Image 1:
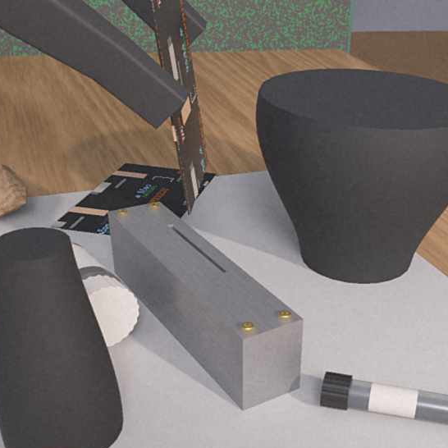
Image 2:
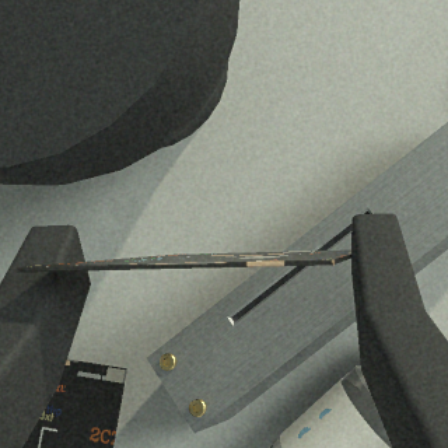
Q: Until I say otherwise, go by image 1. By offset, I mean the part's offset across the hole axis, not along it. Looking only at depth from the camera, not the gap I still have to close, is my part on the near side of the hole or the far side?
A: It's on the far side.
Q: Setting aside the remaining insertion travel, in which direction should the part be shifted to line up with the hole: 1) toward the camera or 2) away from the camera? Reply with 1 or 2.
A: 1
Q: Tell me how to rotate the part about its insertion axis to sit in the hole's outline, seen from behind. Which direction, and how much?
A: Counterclockwise, 36 degrees
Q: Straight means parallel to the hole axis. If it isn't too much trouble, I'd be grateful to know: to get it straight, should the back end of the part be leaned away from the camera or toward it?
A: Away
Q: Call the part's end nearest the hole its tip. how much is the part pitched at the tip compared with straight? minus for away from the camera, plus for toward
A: -3°
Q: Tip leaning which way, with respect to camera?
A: Away from the camera.
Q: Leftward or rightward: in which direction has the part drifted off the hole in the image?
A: Rightward
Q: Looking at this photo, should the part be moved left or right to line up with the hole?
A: It should be moved left.
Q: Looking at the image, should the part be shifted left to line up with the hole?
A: Yes
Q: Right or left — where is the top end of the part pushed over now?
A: It is pushed over to the left.
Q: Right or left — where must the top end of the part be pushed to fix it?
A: It must be pushed to the right.
